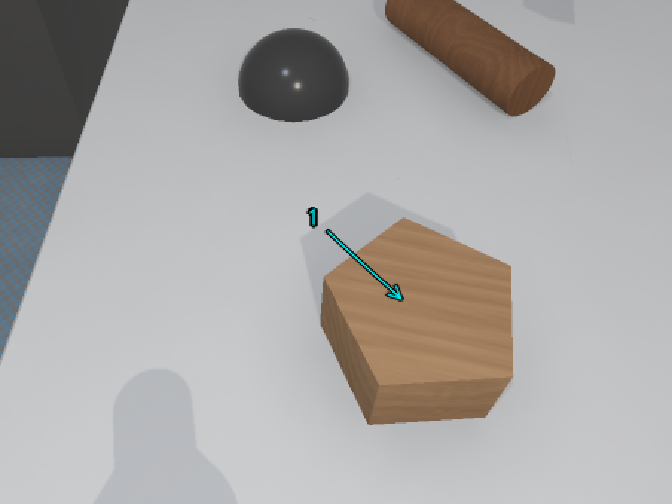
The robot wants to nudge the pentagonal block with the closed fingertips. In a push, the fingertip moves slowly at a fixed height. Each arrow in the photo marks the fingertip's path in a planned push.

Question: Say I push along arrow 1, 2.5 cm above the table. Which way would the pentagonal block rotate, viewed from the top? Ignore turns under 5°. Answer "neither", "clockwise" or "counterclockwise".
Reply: neither
